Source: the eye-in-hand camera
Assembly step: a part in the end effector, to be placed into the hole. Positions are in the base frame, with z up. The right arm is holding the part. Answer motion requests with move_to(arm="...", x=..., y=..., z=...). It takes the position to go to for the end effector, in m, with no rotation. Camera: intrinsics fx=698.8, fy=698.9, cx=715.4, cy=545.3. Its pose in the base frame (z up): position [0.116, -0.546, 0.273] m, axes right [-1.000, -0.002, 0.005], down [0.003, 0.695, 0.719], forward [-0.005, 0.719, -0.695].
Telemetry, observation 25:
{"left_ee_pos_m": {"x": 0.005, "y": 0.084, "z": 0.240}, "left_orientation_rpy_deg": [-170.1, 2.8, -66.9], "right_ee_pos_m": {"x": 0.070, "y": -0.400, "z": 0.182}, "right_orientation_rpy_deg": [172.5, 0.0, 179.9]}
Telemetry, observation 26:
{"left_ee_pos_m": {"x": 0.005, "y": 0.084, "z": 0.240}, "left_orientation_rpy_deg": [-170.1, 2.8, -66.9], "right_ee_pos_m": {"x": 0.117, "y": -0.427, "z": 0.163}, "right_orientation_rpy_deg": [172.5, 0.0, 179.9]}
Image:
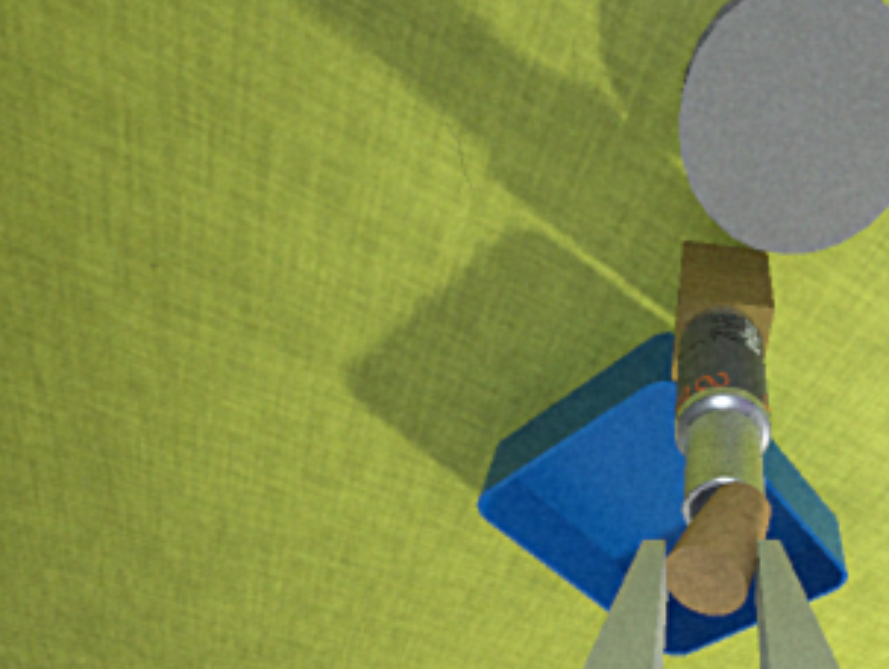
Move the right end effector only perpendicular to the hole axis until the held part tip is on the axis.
move_to(arm="right", x=0.121, y=-0.418, z=0.163)

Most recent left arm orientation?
[-170.1, 2.8, -66.9]
